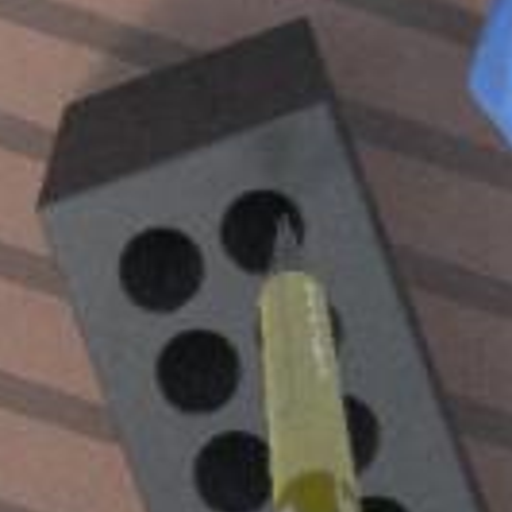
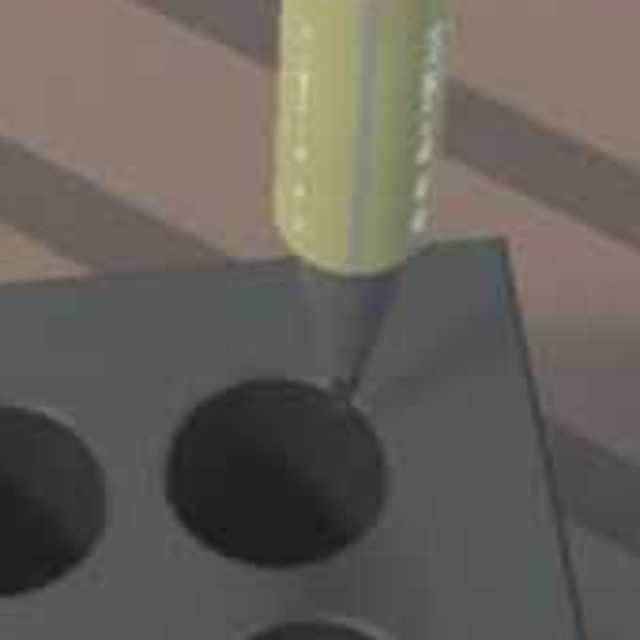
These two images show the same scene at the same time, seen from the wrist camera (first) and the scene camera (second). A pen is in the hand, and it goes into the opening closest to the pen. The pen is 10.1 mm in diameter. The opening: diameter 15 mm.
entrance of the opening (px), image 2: [277, 468]
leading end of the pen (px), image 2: [341, 408]
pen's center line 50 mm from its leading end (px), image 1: [308, 437]
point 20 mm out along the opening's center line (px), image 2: [283, 302]
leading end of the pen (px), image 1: [283, 217]
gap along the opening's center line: 2.4 mm
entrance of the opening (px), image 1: [262, 233]
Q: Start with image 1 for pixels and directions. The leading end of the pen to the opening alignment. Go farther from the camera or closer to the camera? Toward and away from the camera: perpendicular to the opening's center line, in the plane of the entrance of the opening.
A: farther
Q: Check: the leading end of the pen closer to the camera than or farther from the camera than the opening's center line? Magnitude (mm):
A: closer, 3.9 mm
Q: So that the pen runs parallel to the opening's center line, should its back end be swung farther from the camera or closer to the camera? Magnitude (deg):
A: 0.0 degrees
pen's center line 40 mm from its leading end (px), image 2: [364, 45]
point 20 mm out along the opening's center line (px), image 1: [268, 306]
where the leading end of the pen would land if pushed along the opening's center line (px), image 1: [282, 209]
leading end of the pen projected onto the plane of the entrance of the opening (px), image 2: [340, 427]
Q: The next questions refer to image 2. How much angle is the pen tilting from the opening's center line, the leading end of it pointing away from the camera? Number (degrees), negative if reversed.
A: 0.0
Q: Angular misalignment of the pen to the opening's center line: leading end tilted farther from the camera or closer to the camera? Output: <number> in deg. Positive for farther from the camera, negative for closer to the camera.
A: 0.0
